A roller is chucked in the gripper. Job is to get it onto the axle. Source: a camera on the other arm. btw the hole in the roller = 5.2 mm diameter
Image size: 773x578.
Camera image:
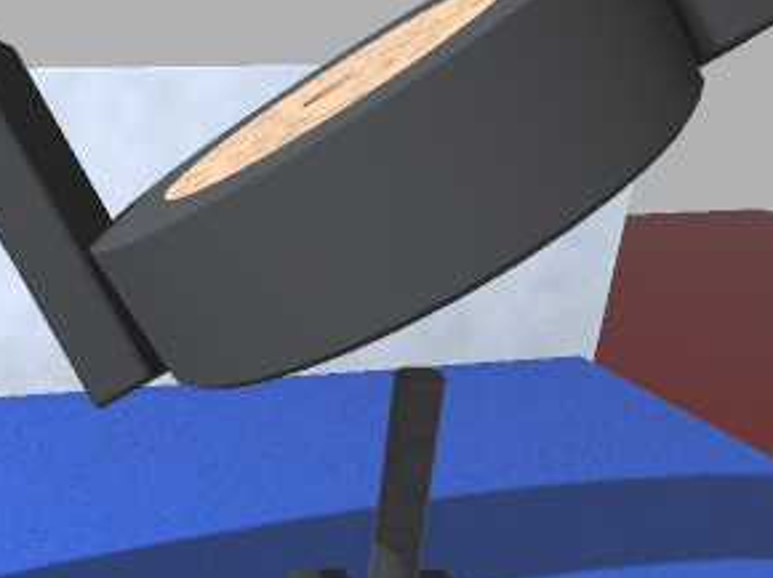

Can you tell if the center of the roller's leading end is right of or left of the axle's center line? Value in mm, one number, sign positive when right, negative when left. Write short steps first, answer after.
Leading end at (409, 233), axle at (420, 372)
Gap along the axis ≈ 13.9 mm
Pushed straight on, it lands at (391, 379)
Its miss has a component of 27.7 px left
Scale that way ≈ 10.83 px/mm
Offset = 27.7 / 10.83 = 2.6 mm
Answer: -2.6
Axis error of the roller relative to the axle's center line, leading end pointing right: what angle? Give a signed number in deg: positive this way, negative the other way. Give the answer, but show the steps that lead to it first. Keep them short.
Leading end at (409, 233)
10 mm back along its center line: (355, 138)
If it were straight, that would be at (424, 118)
The difference has a component of 65.3 px left
At about 11.75 px/mm, that's 65.3 / 11.75 = 5.6 mm
Its back end leans asin(5.6 / 10) = 34° that way, so its leading end points right
Answer: 34
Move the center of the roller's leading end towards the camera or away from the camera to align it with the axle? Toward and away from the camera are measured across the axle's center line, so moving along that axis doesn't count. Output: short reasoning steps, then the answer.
Leading end at (409, 233), axle at (420, 372)
Gap along the axis ≈ 13.9 mm
Pushed straight on, it lands at (391, 379)
Its miss has a component of 10.8 px towards the camera
Scale that way ≈ 2.78 px/mm
Offset = 10.8 / 2.78 = 3.9 mm
Answer: Away
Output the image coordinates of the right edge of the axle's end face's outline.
(447, 374)
